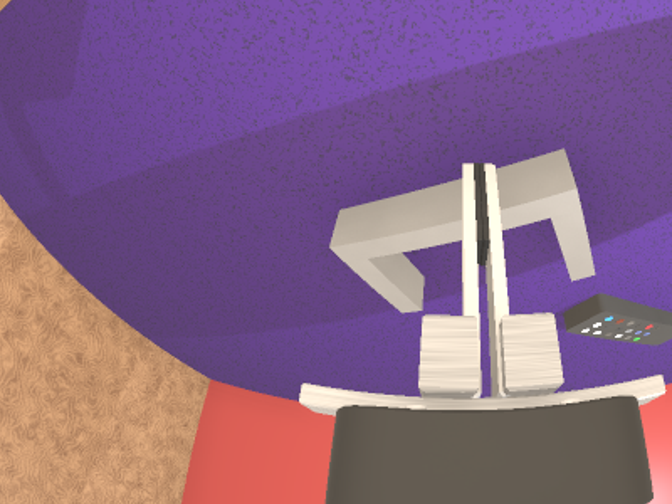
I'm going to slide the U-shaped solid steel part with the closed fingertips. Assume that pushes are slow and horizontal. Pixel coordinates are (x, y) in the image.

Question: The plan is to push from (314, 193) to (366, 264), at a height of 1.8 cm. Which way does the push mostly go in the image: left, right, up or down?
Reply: down

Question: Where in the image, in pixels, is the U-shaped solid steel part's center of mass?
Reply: (462, 236)

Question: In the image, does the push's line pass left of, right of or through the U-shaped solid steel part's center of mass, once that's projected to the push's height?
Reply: Left of it

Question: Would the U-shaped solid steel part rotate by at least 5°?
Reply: Yes
